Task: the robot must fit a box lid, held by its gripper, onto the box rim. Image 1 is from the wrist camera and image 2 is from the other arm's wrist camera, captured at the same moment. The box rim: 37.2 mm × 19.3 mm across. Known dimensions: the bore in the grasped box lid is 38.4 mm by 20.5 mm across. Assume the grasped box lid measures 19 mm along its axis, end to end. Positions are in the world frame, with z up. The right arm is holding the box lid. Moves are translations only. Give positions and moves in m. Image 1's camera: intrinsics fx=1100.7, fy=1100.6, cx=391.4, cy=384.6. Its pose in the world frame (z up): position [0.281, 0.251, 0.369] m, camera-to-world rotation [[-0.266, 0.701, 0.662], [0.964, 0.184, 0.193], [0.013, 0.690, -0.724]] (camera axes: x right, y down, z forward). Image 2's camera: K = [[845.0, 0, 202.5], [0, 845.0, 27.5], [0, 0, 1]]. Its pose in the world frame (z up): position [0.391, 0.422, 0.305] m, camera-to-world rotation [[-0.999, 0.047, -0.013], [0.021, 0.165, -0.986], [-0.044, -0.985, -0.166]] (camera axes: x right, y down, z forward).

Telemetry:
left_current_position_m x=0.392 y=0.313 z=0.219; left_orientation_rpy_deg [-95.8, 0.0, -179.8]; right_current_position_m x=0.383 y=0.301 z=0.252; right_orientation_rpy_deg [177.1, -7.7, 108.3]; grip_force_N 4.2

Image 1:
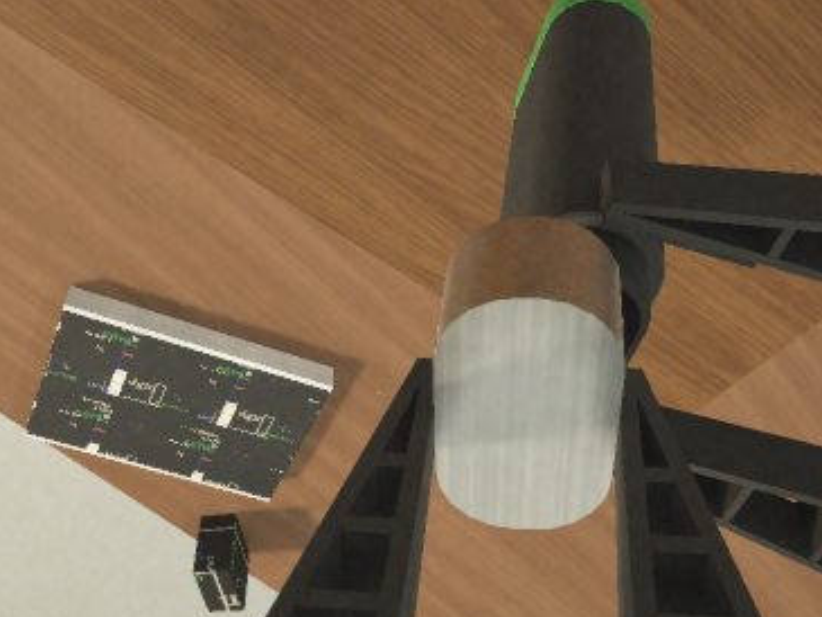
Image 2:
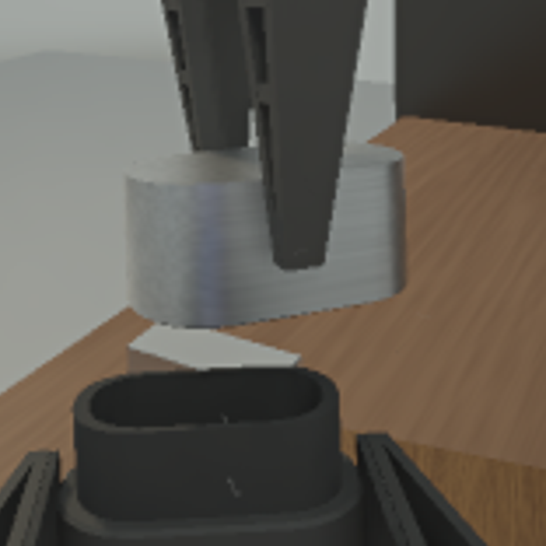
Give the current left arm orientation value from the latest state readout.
[-95.8, 0.0, -179.8]
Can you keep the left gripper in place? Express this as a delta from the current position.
x=0.000 y=0.000 z=0.000
